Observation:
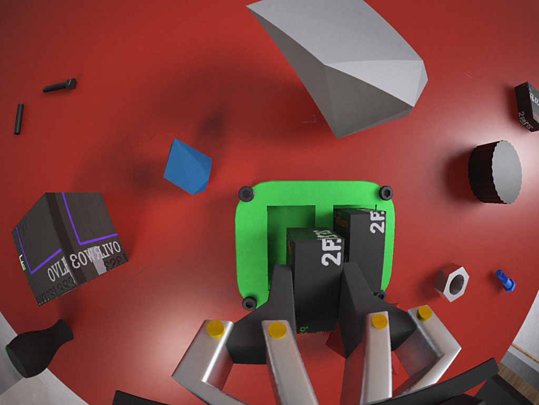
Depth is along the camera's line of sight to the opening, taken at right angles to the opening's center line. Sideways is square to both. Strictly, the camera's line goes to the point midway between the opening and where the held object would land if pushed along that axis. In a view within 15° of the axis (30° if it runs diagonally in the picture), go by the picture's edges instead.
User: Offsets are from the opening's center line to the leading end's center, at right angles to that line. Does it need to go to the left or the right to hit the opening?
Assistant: left
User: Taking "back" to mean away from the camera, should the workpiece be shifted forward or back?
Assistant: forward
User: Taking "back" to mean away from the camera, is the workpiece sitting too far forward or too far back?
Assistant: too far back
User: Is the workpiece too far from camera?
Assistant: Yes
